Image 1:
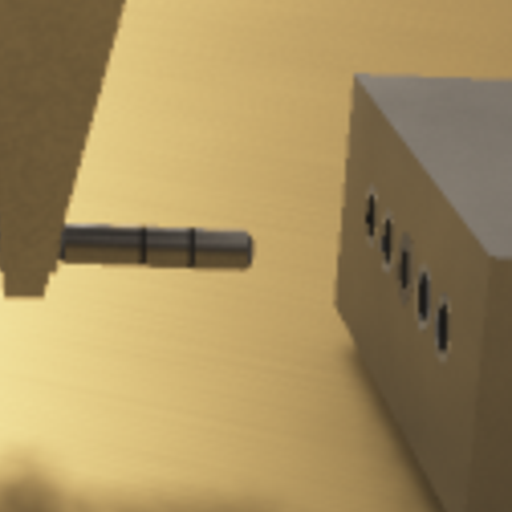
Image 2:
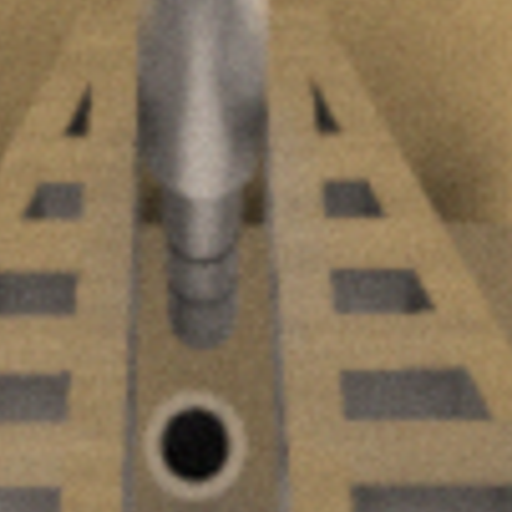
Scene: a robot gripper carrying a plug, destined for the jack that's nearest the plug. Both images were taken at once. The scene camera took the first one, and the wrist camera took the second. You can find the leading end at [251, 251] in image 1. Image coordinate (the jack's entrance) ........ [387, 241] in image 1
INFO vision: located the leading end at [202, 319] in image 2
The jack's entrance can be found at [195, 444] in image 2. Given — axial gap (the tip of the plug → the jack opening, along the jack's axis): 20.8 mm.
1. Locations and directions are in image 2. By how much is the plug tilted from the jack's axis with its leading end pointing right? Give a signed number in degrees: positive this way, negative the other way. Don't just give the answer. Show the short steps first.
Leading end at [202, 319]
30 mm back along its center line: [202, 140]
If it were straight, that would be at [200, 139]
The difference has a component of 1.3 px right
At about 12.74 px/mm, that's 1.3 / 12.74 = 0.1 mm
Its tail end leans asin(0.1 / 30) = 0° that way
Final answer: 0
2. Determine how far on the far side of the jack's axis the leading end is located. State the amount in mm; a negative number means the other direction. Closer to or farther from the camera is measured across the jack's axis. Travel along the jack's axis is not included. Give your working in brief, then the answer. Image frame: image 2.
Image 2: leading end at [202, 319], jack at [195, 444]
Image 1: leading end at [251, 251], jack at [387, 241]
Let g be the gap along the axis, d the offset away from image 2's camera, and s the offset to the right in image 2
s ≈ 0.9 mm
In image 2 it looks 10.0 mm out along the axis: 0.36 g + 0.93 d - 0.01 s = 10.0
In image 1 it looks 20.7 mm out along the axis: 0.98 g + 0.06 d + 0.19 s = 20.7
Solving: g = 20.8 mm, d = 2.7 mm
Final answer: +2.7
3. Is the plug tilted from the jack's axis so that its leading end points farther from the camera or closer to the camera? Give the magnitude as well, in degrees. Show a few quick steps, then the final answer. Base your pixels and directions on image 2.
Leading end at [202, 319]
30 mm back along its center line: [202, 140]
If it were straight, that would be at [200, 139]
The difference has a component of 1.0 px closer to the camera
At about 11.58 px/mm, that's 1.0 / 11.58 = 0.1 mm
Its tail end leans asin(0.1 / 30) = 0° that way
Final answer: 0°
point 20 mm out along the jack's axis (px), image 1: [258, 236]
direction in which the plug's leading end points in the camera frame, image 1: [1.00, 0.04, -0.01]
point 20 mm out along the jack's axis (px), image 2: [193, 353]
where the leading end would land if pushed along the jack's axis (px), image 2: [203, 415]
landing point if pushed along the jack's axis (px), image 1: [385, 256]
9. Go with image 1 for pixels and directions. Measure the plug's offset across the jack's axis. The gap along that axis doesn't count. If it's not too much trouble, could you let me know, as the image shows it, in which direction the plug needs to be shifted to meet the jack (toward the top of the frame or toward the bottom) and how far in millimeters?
Toward the top of the frame, 2.3 mm
